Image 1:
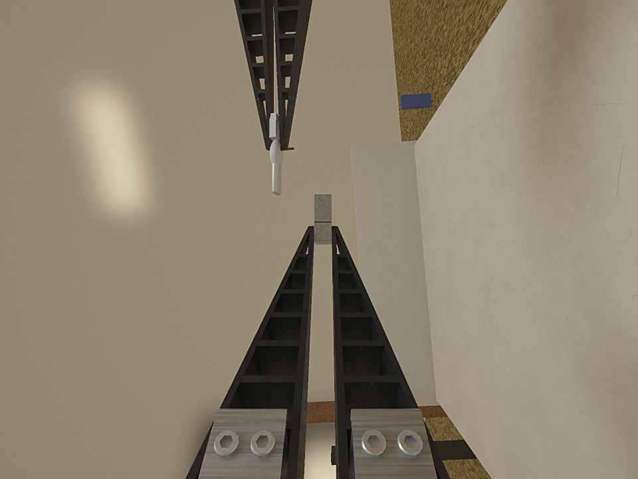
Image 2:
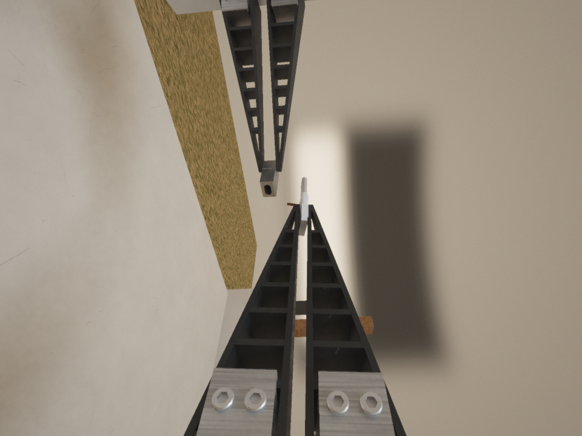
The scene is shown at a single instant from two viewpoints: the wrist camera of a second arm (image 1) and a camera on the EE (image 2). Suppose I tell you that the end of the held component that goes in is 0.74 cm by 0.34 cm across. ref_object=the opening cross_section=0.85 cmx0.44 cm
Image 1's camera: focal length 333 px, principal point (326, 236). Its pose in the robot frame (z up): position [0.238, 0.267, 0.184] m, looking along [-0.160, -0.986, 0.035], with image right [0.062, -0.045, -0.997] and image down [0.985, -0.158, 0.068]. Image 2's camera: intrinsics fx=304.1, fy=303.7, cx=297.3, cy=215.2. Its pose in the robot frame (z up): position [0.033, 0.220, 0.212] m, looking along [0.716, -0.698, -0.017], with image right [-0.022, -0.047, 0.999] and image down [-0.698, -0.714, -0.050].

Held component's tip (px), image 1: (276, 193)
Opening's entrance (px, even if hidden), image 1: (323, 197)
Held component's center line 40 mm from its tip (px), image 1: (277, 121)
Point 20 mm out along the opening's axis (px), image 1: (323, 162)
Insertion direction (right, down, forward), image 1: [0.00, 0.99, -0.16]
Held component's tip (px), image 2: (304, 181)
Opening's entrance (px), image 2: (267, 189)
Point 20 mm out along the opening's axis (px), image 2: (264, 210)
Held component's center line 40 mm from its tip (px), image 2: (302, 226)
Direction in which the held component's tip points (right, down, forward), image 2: [0.03, -0.68, 0.73]
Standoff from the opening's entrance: 0.0005 m
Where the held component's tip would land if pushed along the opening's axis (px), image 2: (304, 181)
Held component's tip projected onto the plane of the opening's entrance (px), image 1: (276, 194)
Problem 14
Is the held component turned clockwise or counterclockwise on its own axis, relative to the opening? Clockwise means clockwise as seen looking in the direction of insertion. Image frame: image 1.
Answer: Clockwise
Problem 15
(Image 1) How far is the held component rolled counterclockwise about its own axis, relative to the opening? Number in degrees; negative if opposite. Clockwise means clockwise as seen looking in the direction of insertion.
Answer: -14
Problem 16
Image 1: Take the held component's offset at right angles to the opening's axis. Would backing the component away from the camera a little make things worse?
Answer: No
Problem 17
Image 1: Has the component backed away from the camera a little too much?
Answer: No
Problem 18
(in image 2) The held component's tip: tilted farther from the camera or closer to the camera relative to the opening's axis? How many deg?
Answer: Farther, 1 degree
